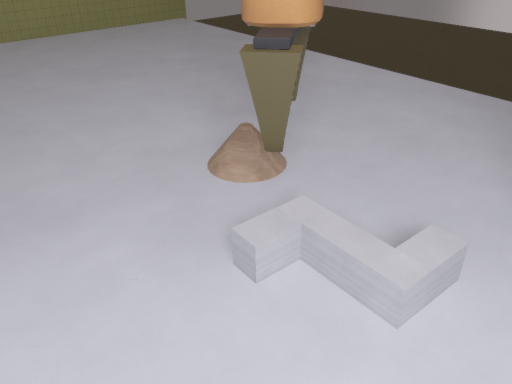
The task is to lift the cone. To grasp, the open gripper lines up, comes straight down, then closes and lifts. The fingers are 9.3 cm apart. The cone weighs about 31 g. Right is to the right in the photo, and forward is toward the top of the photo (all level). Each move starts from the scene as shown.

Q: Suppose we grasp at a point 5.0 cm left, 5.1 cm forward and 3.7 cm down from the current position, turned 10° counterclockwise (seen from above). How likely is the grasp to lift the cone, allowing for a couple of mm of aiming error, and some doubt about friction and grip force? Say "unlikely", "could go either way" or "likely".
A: unlikely

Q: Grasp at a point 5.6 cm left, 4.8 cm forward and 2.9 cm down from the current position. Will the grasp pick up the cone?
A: No.
